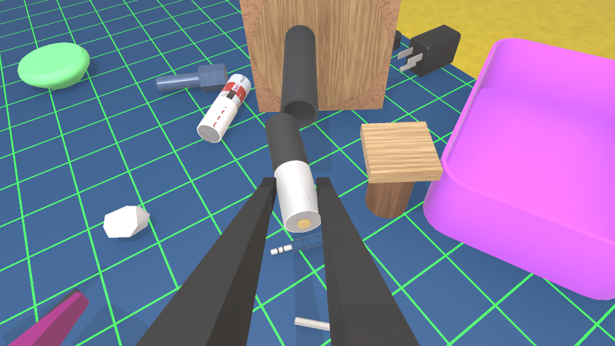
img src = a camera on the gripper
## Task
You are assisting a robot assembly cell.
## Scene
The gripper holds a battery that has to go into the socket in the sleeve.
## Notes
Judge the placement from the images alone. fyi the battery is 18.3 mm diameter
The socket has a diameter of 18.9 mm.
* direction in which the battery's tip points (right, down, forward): [-0.21, -0.76, 0.62]
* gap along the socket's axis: 11 mm
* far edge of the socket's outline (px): [298, 125]
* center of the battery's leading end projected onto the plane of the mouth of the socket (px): [281, 112]
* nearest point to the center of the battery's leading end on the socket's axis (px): [299, 126]
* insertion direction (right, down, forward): [-0.01, -0.77, 0.64]
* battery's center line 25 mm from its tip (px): [288, 157]
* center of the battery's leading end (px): [281, 125]
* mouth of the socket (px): [299, 113]
